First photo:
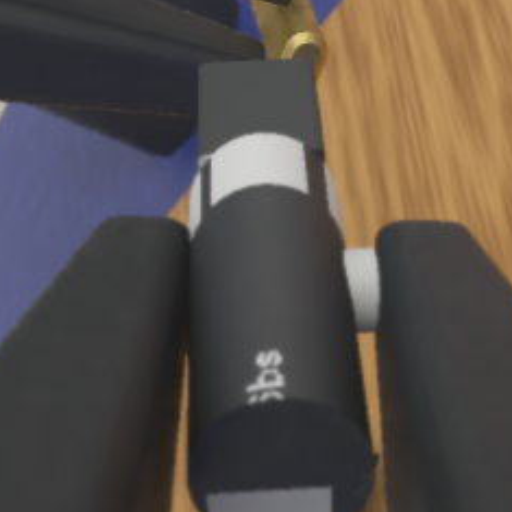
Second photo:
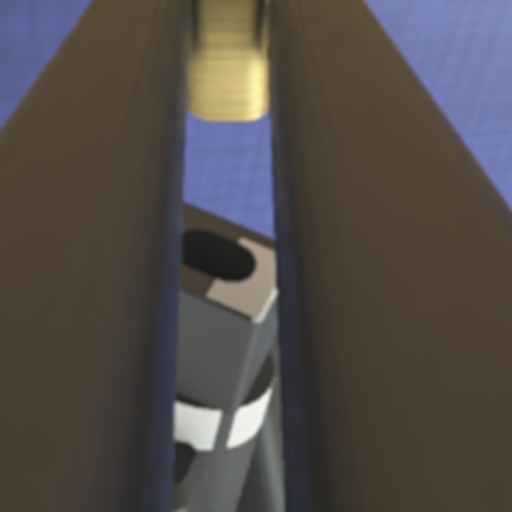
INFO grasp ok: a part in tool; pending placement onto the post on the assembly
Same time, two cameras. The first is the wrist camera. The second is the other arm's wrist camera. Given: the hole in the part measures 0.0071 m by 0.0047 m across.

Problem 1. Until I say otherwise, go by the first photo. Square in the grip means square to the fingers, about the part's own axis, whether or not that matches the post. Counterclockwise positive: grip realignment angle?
-2.3°
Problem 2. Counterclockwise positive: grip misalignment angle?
+2.3°
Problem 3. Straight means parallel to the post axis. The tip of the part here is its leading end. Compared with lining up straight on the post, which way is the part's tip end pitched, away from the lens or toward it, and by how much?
Toward the lens, 6.4°
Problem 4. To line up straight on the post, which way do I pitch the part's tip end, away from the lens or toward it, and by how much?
Away from the lens, 6.4°
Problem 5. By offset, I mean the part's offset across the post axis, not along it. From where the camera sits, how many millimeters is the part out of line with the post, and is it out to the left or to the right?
5 mm, to the left
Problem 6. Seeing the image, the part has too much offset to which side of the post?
The left
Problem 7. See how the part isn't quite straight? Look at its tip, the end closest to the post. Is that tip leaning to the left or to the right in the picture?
Right
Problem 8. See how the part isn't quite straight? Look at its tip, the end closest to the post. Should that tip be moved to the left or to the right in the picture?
Left
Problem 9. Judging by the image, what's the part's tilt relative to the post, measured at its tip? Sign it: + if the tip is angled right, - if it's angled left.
6.6°
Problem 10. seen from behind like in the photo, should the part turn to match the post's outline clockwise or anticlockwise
clockwise
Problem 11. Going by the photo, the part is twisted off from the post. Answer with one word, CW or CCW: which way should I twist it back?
CW
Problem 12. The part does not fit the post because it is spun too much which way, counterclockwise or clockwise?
counterclockwise
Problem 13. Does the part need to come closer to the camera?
No.
